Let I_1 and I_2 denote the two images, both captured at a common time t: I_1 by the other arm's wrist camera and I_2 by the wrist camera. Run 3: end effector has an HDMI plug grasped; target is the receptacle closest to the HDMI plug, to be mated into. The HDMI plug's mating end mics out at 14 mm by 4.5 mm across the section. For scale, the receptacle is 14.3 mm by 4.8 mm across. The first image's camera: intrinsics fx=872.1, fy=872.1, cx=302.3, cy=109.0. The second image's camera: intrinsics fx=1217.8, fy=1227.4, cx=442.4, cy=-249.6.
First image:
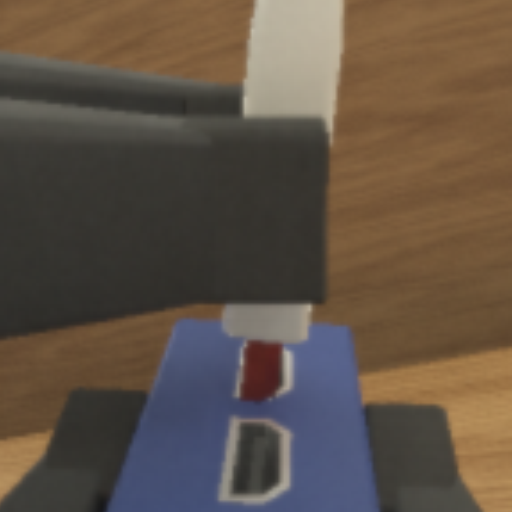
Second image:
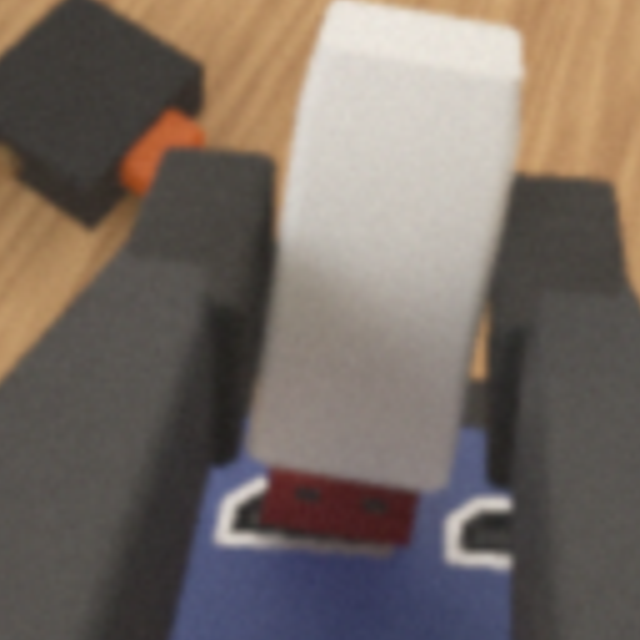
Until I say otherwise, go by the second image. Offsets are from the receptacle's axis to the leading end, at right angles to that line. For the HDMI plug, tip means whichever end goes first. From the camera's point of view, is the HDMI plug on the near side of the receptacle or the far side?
The near side.
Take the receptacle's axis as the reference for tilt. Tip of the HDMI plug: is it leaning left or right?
Left.
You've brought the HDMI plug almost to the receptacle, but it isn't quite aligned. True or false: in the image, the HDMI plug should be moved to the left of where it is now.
True
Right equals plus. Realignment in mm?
-2.7 mm
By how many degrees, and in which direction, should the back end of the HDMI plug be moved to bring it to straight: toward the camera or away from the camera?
3°, toward the camera
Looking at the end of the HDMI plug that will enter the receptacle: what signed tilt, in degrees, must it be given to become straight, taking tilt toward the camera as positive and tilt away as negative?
-3°
